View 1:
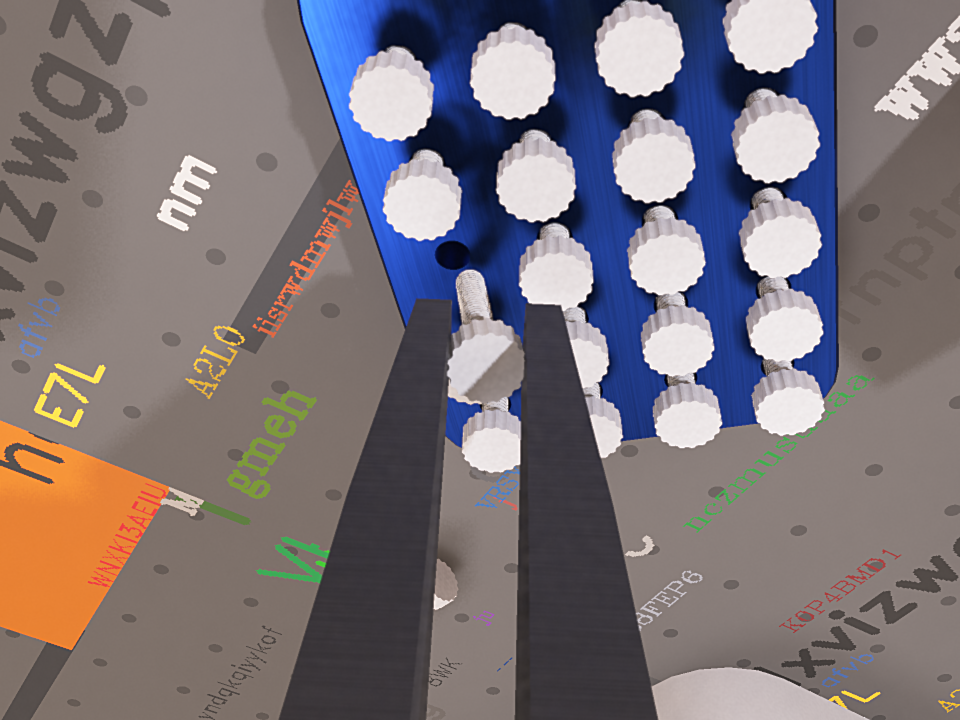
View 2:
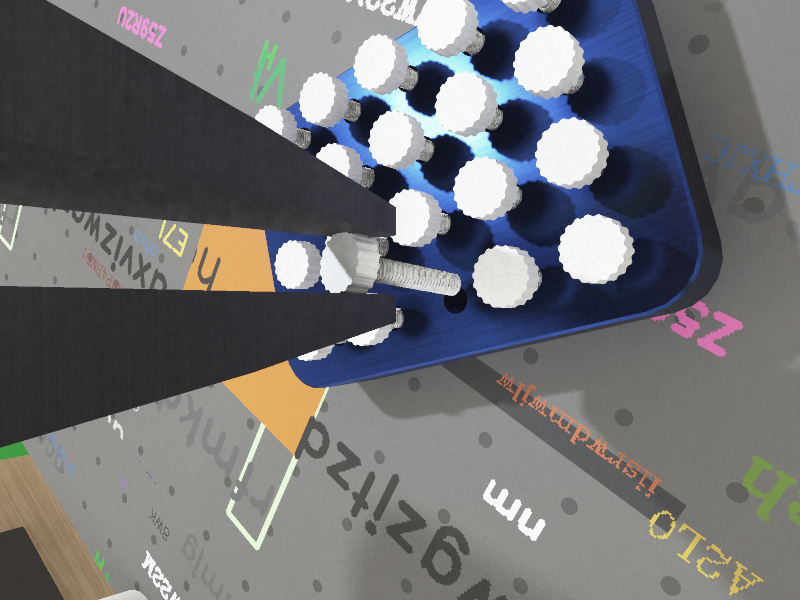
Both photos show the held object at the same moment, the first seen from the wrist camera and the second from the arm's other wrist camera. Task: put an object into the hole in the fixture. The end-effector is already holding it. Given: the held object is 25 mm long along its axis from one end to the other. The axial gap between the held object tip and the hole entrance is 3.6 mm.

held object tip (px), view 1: x=469, y=282
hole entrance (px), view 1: x=452, y=255
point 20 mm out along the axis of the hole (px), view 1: x=444, y=347
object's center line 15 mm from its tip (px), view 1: x=479, y=331
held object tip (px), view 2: x=453, y=284
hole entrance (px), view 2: x=455, y=299
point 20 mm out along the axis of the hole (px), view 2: x=387, y=299
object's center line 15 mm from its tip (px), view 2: x=387, y=271
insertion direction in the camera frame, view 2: [0.60, 0.00, 0.80]
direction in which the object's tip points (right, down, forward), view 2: [0.74, 0.12, 0.66]
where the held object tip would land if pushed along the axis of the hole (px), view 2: x=464, y=285
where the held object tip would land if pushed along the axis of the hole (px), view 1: x=470, y=266

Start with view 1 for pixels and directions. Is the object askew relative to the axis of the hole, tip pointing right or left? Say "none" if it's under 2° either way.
left

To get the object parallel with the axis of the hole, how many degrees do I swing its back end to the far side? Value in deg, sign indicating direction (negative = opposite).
12.2

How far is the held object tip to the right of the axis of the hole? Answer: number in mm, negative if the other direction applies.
2.7

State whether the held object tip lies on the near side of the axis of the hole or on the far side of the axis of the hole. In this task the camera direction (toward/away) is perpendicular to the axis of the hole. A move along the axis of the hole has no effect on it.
far side

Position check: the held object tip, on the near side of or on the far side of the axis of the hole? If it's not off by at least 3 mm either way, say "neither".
neither

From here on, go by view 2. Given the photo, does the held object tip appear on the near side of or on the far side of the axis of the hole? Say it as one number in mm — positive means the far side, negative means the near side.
-1.7

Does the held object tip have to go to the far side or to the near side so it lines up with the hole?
far side
